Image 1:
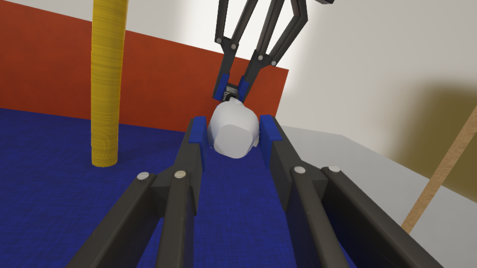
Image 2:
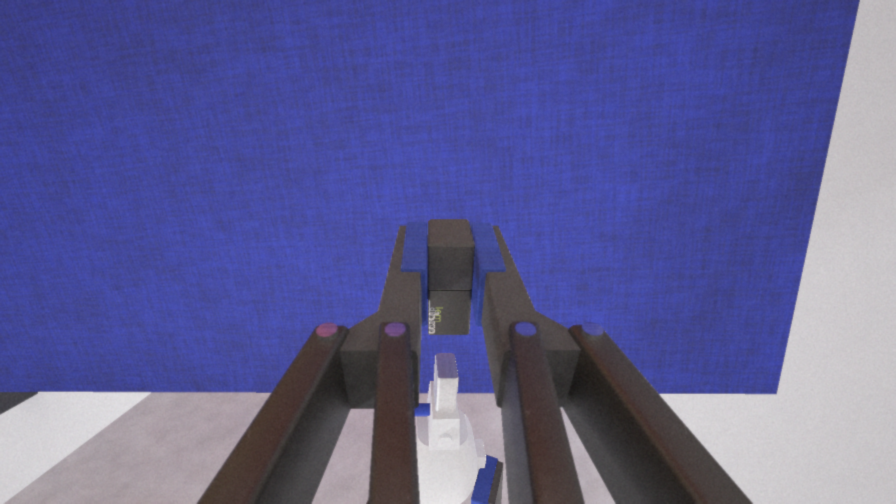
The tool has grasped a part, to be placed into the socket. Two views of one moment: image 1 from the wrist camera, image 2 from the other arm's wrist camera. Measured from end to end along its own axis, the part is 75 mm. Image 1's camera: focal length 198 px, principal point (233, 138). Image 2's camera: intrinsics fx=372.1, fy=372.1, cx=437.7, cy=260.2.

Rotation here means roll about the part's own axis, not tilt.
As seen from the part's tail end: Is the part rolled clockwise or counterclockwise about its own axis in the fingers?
Clockwise

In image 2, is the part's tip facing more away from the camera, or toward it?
Toward
